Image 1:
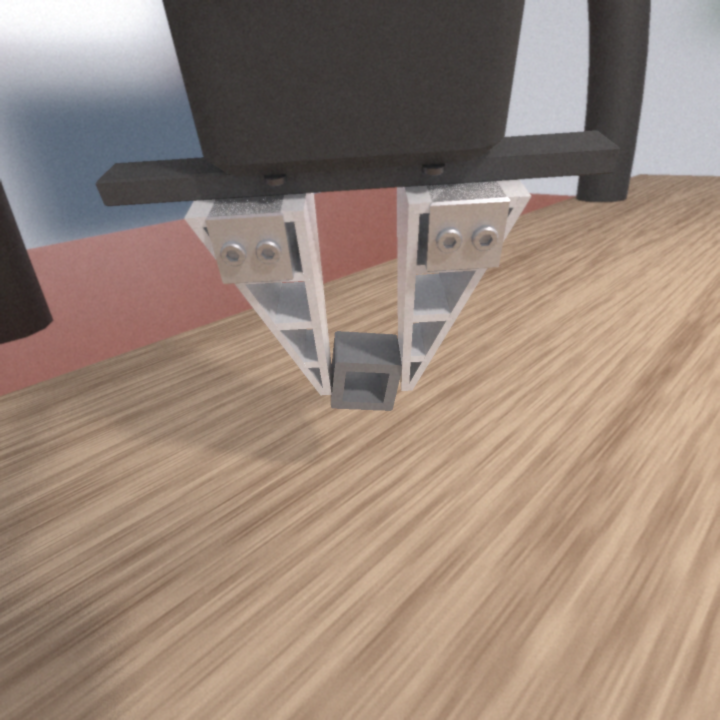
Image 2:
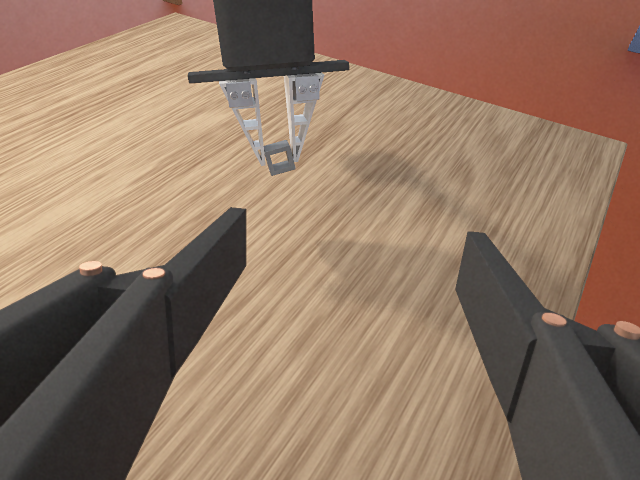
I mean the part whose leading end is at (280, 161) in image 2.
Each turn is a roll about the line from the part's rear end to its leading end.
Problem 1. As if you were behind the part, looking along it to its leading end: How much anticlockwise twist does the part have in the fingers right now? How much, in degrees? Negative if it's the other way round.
-9
